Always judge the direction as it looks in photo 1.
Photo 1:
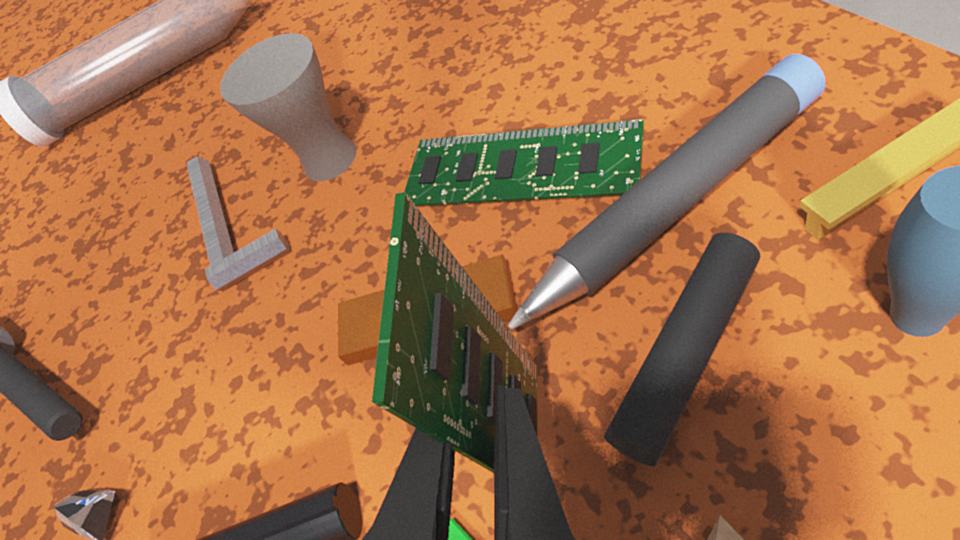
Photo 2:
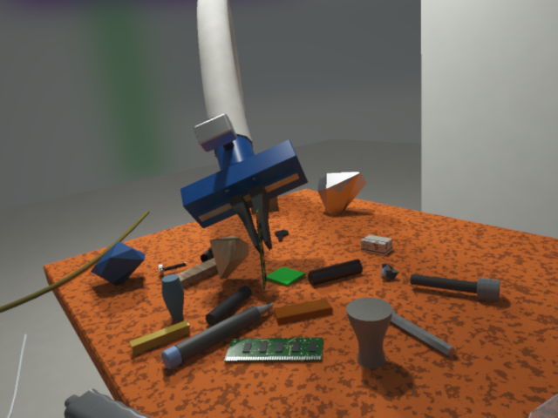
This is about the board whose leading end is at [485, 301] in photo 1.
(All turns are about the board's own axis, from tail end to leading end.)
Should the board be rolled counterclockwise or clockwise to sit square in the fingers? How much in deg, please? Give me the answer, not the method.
clockwise, 19°
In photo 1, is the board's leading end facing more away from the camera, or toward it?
away
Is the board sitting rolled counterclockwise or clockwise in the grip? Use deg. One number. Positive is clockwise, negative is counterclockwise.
-19
